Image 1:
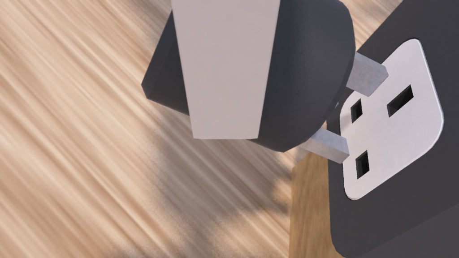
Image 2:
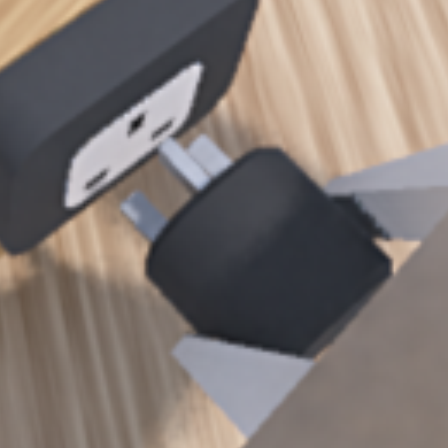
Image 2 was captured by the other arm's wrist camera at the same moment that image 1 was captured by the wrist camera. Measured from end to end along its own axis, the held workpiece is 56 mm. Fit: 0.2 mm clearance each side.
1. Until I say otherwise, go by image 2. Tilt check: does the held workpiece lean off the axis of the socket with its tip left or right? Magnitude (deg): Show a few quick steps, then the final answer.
Tip at (162, 158)
50 mm back along its center line: (311, 315)
If it were straight, that would be at (308, 317)
The difference has a component of 3.4 px right
At about 4.39 px/mm, that's 3.4 / 4.39 = 0.8 mm
Its rear end leans asin(0.8 / 50) = 1° that way, so its tip points left
Answer: 1° left

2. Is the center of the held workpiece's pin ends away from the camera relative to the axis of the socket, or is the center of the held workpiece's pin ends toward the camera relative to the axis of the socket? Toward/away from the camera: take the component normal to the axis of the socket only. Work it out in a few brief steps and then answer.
Image 2: tip at (162, 158), socket at (133, 137)
Image 1: tip at (360, 102), socket at (380, 117)
Let g be the gap along the axis, d the offset away from image 2's camera, and s the offset to the right in image 2
s ≈ 1.8 mm
In image 2 it looks 8.3 mm out along the axis: 0.96 g + 0.27 d = 8.3
In image 1 it looks -1.3 mm across the axis (down is positive): 0.97 d + 0.24 s = -1.3
Solving: g = 9.1 mm, d = -1.8 mm
Answer: toward

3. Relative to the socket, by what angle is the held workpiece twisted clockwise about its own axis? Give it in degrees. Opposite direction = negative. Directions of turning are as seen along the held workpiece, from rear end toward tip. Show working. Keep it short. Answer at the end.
Across its tip, its midline runs from (118, 195) to (204, 122)
Matched to the socket, that would run from (119, 192) to (204, 124)
So it's rolled about 7° counterclockwise
Answer: -7
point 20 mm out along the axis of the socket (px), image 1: (321, 89)
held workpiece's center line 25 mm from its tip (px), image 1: (281, 65)
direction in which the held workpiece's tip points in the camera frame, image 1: [0.90, 0.37, 0.23]
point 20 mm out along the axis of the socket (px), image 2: (188, 197)
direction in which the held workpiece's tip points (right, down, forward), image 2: [-0.64, -0.65, 0.41]
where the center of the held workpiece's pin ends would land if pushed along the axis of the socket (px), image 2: (137, 131)
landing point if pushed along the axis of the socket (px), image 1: (386, 115)
